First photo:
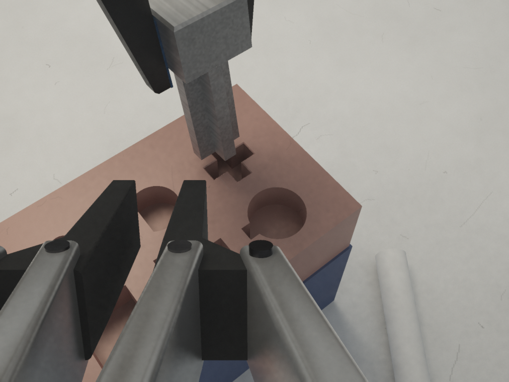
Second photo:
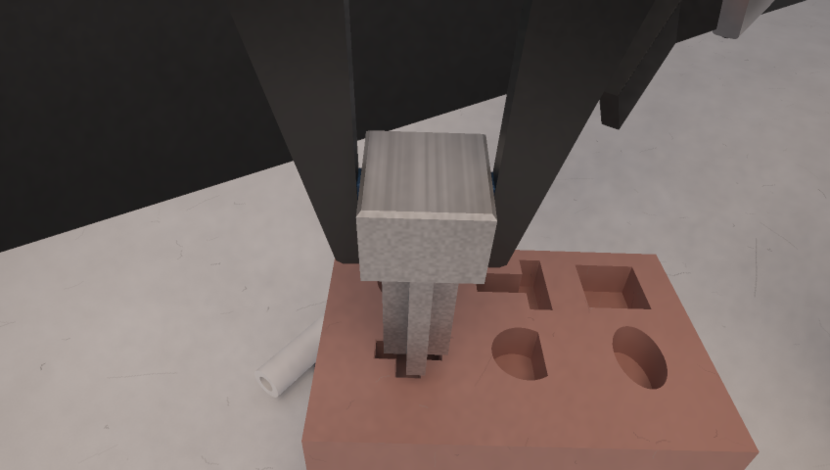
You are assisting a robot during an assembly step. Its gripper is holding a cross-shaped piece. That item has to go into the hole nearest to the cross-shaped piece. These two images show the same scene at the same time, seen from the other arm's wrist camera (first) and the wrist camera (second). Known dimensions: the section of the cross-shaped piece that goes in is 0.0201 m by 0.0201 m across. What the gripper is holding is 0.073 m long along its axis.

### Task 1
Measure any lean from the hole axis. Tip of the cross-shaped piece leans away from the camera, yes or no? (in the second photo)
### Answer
Yes
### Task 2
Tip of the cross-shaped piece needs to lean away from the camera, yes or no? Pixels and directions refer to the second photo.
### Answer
No
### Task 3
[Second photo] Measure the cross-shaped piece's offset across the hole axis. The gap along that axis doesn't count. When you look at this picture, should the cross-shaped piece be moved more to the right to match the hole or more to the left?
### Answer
left
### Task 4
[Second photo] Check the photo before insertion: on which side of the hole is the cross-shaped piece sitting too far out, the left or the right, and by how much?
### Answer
The right, 2 mm
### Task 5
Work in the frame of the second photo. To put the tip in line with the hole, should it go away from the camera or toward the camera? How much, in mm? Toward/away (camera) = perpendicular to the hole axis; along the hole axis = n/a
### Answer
Away, 5 mm
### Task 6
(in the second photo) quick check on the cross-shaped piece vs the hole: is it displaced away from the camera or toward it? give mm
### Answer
toward the camera, 5 mm
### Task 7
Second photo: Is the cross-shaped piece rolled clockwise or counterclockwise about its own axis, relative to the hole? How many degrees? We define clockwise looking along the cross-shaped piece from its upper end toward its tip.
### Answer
0°
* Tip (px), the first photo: (216, 144)
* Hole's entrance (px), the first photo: (229, 160)
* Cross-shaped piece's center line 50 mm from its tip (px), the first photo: (197, 49)
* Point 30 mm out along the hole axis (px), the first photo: (226, 117)
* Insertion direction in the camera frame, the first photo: [0.00, 0.52, 0.85]
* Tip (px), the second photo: (415, 346)
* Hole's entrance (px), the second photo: (408, 349)
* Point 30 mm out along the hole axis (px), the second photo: (411, 285)
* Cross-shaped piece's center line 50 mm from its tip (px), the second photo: (422, 240)
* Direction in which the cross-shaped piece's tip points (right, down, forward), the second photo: [-0.03, 0.68, 0.74]
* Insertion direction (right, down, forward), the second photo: [-0.04, 0.77, 0.63]
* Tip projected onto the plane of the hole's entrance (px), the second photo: (414, 362)
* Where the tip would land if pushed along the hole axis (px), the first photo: (218, 155)
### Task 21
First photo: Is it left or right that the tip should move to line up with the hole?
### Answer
Right
